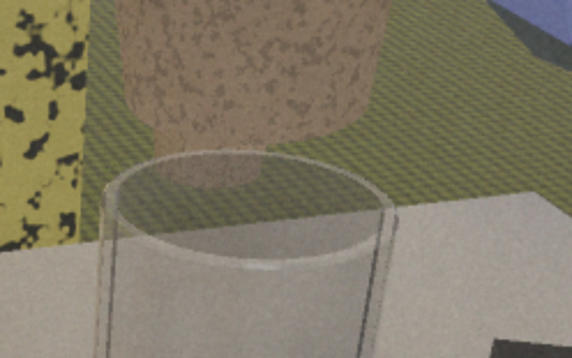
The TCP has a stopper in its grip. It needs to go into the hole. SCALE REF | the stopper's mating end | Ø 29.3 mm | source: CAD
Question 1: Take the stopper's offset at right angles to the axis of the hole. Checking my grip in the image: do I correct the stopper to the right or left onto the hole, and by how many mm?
Right, 1.6 mm
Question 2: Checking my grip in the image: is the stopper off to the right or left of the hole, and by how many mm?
Left, 1.6 mm
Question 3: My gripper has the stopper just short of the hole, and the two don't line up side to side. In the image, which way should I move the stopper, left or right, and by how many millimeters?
Right, 1.6 mm
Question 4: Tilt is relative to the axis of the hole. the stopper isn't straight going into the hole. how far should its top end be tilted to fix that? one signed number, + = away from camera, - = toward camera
+2°
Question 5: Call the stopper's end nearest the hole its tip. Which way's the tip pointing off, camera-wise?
Away from the camera.
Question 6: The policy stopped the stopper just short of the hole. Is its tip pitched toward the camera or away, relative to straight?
Its tip is pitched away from the camera.
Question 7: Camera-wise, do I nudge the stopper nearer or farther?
farther
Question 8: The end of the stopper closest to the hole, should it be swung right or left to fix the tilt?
It should be swung left.
